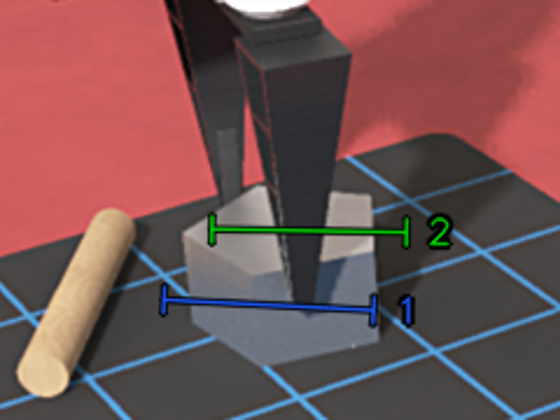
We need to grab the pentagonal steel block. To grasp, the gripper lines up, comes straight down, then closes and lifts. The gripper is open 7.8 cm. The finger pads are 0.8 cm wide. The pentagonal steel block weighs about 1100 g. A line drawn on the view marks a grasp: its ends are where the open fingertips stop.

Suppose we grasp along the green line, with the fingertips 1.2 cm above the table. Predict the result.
The fingers miss it, and close on air.
